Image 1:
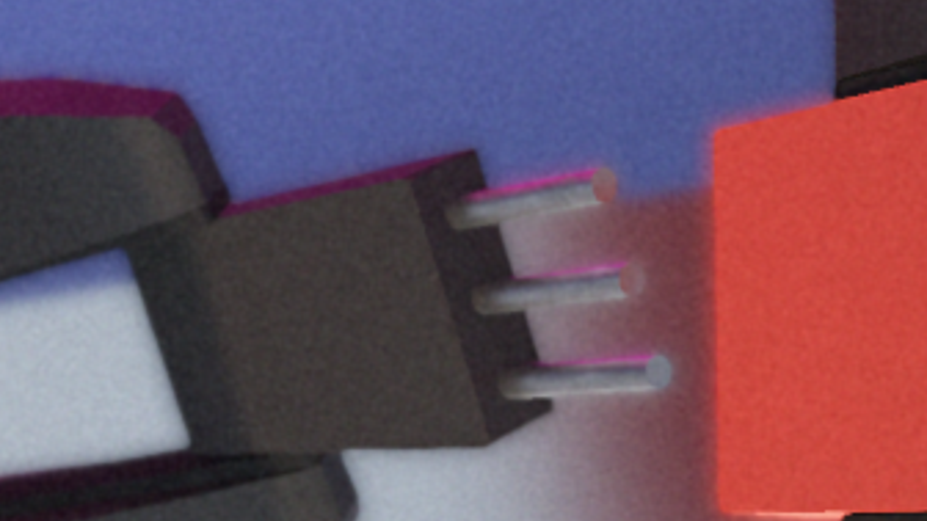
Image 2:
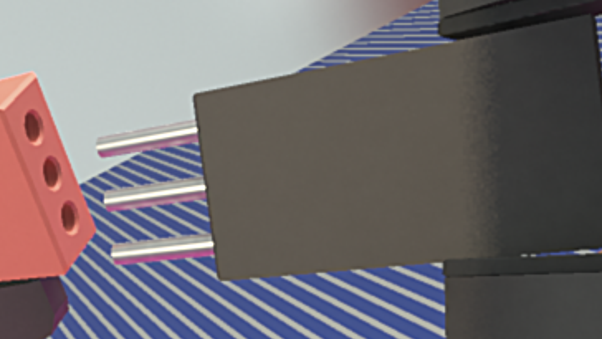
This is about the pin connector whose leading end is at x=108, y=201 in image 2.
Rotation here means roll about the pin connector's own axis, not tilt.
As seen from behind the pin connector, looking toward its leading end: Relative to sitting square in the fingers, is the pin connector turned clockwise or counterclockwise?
counterclockwise
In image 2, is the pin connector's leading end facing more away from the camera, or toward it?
away
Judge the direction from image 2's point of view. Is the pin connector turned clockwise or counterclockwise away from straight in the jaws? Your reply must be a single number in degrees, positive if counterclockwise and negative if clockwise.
10
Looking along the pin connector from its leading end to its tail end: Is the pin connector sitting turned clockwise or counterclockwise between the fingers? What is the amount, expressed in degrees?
10° clockwise
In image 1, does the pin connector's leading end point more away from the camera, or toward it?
toward
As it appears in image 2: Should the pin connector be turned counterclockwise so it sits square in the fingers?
no
